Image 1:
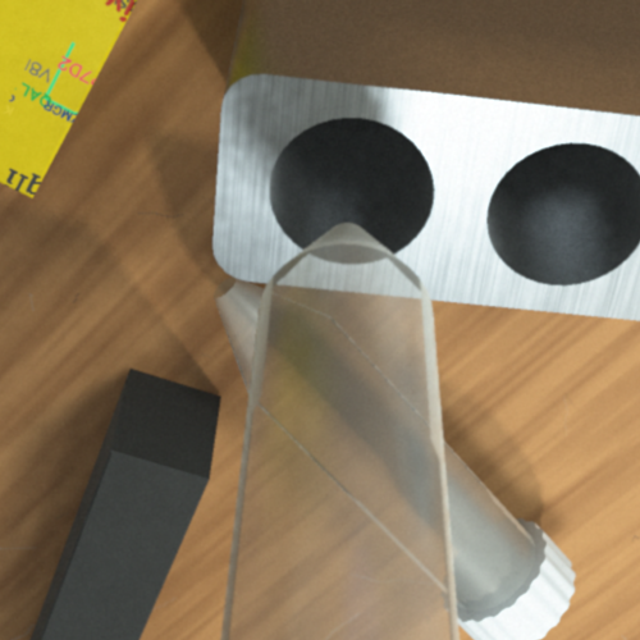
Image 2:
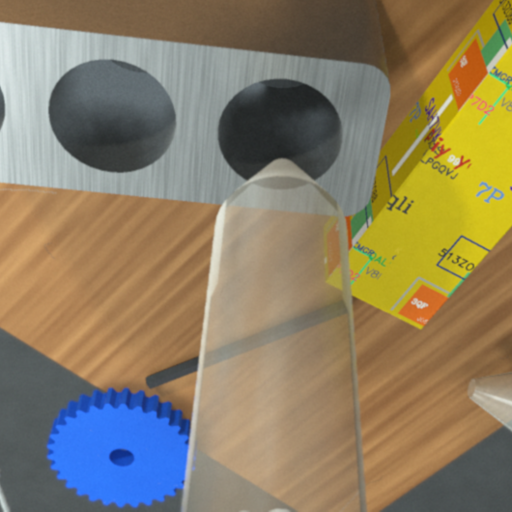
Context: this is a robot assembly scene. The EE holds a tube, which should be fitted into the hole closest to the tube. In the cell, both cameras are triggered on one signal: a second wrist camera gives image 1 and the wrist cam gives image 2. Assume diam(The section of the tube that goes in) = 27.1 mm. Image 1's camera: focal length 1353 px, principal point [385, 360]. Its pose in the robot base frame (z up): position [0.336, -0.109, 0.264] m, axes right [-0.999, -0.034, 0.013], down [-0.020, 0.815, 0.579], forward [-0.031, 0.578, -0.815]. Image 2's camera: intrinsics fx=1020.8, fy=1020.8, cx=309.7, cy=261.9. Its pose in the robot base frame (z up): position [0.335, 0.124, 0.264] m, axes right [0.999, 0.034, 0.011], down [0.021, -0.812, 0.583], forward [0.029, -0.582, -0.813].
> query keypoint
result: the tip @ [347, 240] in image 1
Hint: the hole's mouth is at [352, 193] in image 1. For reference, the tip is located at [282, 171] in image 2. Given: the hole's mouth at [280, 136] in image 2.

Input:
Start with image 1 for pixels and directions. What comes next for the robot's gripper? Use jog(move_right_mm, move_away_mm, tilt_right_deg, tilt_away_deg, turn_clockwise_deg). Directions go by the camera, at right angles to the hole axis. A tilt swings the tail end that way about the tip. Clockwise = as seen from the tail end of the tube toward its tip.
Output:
jog(0.7, 0.0, 0, 0, 0)
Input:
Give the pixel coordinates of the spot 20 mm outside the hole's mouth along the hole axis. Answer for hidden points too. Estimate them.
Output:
[351, 250]
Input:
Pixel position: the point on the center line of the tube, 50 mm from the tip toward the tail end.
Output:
[344, 421]
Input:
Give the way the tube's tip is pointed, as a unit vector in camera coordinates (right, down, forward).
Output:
[-0.01, -0.58, 0.82]
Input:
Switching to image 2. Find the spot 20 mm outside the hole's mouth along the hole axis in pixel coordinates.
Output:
[279, 179]
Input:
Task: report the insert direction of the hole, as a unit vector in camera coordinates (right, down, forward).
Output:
[-0.01, -0.58, 0.81]
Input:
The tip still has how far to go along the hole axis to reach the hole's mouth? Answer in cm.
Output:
1.66 cm
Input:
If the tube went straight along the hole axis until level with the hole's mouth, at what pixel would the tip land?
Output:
[283, 136]
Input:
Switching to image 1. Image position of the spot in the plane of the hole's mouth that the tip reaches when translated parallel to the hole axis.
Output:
[348, 193]
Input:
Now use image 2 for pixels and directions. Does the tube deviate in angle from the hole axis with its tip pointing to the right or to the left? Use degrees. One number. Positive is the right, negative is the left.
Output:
0
